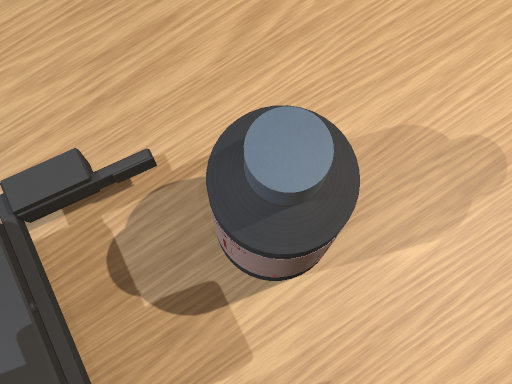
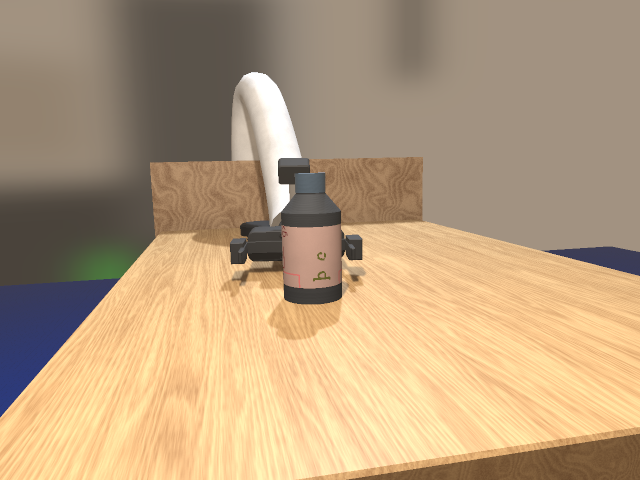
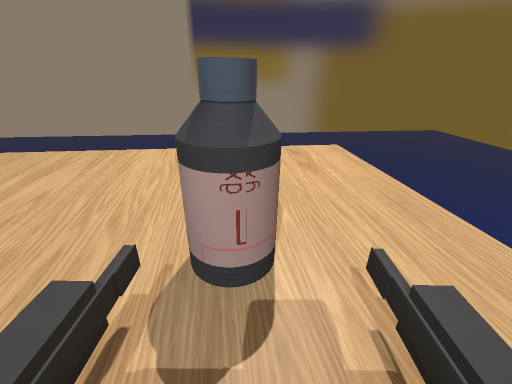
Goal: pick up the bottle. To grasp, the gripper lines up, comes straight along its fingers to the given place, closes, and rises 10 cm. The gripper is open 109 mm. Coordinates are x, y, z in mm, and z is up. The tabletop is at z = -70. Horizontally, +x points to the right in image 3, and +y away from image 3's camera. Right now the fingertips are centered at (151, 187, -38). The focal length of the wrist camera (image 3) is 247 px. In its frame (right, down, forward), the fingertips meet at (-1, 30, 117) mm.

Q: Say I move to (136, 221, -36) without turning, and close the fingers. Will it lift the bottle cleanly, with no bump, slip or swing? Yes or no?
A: Yes
